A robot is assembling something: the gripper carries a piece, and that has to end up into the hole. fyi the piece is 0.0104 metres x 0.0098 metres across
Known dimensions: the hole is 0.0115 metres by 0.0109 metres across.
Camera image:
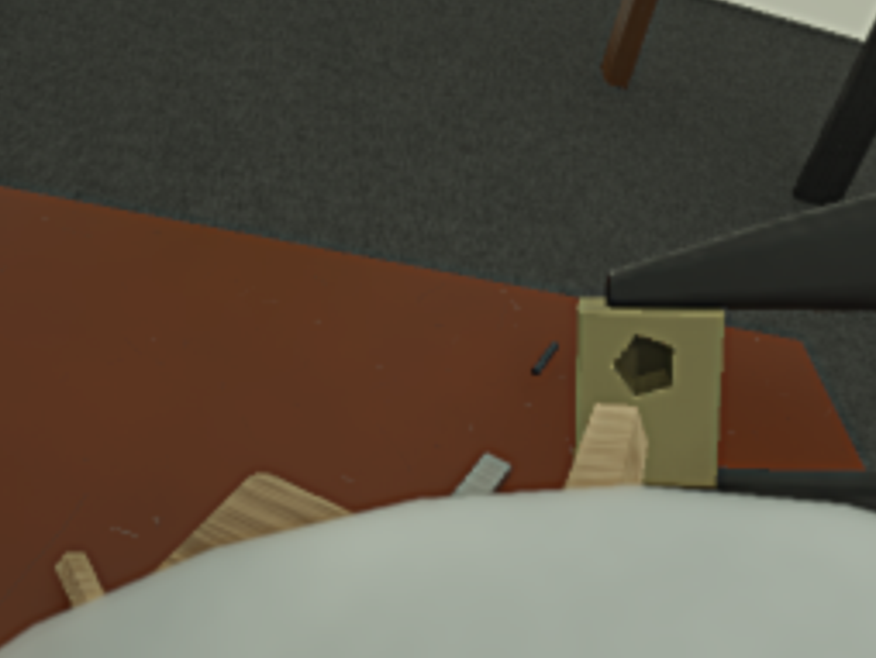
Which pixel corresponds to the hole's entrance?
(645, 366)

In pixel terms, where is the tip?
(615, 431)

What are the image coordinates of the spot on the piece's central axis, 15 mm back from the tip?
(606, 464)

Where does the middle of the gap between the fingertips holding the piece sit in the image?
(576, 563)

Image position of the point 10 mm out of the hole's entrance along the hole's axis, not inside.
(648, 377)

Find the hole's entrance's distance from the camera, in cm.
17.5 cm

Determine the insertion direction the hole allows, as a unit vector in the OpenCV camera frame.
[0.04, -0.21, 0.98]

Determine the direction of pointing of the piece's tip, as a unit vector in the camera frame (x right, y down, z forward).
[0.13, -0.27, 0.95]

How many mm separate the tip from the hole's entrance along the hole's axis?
Can't tell exactly when looking along the axis: about 22 to 40 mm. A side view would settle it.

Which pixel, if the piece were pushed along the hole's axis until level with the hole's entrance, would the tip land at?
(613, 397)

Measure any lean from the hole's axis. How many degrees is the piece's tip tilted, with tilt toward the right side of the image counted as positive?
5°

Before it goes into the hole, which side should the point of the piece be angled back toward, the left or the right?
It should be angled back toward the left.

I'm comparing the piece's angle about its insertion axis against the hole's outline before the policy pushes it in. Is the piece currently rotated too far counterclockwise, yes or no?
Yes.

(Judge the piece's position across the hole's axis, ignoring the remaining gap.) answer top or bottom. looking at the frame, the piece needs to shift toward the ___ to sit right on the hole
top

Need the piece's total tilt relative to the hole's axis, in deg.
7 deg
